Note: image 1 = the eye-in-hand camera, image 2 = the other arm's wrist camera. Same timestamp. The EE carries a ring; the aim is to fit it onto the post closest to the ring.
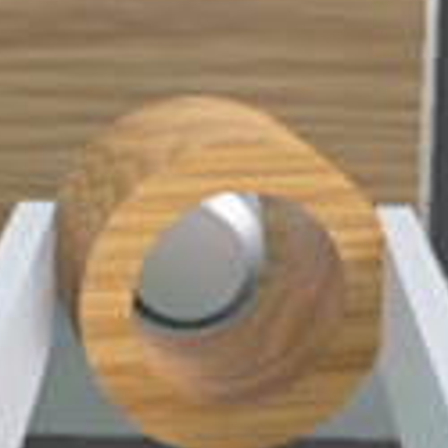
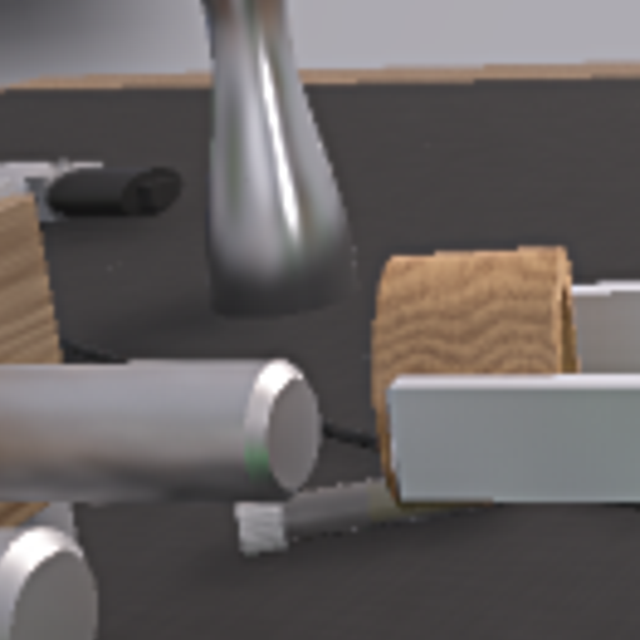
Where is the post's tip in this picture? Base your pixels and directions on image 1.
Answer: (186, 261)

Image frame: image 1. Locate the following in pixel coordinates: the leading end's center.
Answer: (190, 239)

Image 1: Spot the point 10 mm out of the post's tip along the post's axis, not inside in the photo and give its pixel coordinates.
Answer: (184, 285)

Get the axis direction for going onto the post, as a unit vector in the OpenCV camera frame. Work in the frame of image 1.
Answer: [-0.02, -0.17, 0.98]

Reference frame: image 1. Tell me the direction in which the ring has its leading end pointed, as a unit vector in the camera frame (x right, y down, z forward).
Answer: [-0.26, -0.20, 0.94]

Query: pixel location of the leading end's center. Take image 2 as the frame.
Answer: (398, 381)

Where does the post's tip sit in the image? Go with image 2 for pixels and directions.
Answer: (294, 433)

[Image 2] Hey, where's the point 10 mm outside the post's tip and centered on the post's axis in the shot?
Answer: (365, 433)

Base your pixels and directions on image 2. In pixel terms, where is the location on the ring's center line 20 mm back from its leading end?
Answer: (556, 372)

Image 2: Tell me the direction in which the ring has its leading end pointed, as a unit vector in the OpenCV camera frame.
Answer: [-1.00, 0.06, -0.02]

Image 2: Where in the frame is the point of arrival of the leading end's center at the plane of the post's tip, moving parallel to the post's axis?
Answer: (289, 382)

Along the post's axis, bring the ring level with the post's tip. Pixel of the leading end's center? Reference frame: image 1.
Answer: (193, 206)

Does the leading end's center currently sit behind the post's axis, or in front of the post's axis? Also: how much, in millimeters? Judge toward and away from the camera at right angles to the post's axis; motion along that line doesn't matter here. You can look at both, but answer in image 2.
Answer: In front, 1.6 mm

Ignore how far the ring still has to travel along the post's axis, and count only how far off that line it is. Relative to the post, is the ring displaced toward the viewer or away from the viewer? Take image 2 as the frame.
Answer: Toward the viewer

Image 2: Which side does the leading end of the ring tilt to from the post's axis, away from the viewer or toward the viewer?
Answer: Toward
